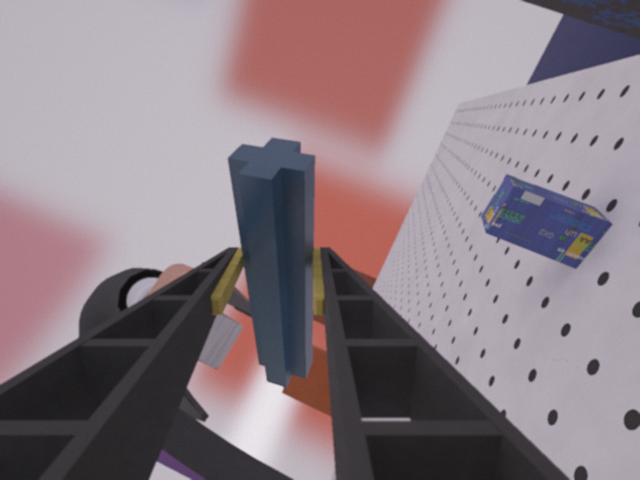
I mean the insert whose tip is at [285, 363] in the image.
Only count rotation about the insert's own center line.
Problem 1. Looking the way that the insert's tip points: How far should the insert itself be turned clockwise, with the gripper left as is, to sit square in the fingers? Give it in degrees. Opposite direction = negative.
-18
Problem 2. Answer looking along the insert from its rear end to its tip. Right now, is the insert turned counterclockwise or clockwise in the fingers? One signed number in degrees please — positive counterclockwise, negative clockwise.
-18
